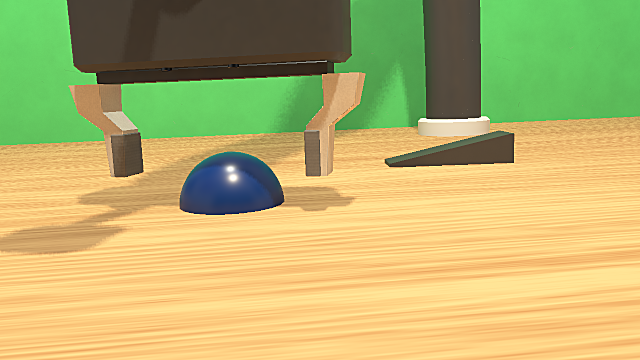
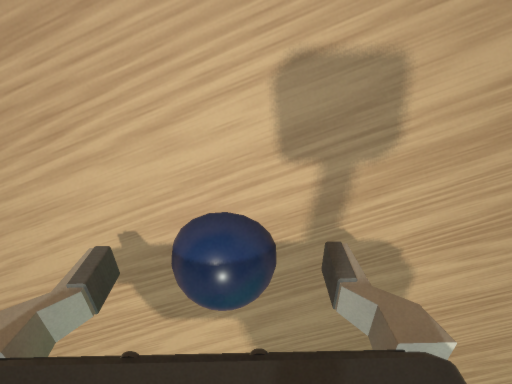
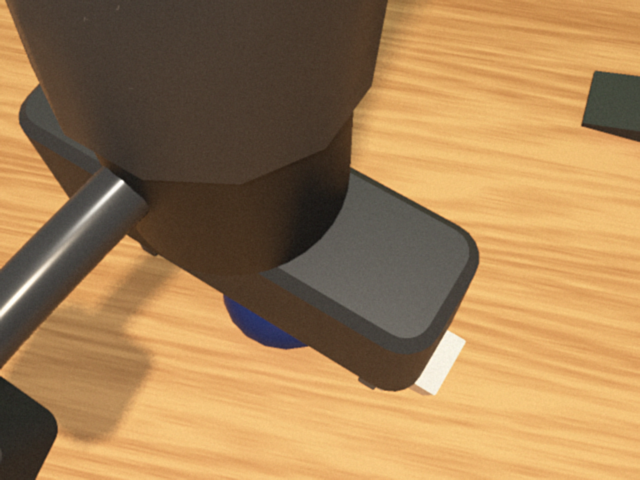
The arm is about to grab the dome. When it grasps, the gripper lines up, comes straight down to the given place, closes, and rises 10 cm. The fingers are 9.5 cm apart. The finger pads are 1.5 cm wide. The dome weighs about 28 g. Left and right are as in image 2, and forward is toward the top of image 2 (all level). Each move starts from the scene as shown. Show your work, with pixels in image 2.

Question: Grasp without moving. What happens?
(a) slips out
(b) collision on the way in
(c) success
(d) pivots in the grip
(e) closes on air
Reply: Open fingertips: (116, 260) and (322, 256)
Their height above the table: 1.8 cm
Way in: clear.
The fingers overlap it by 0.9 cm from their tips.
They meet a corner or a slope.
That's too steep for friction to hold.
Answer: a

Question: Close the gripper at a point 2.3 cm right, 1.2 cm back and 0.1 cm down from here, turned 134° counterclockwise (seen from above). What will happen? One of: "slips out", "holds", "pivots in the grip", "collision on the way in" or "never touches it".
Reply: Open fingertips: (190, 219) and (327, 319)
Their height above the table: 1.8 cm
Way in: clear.
The fingers overlap it by 0.8 cm from their tips.
They meet a corner or a slope.
That's too steep for friction to hold.
Answer: slips out
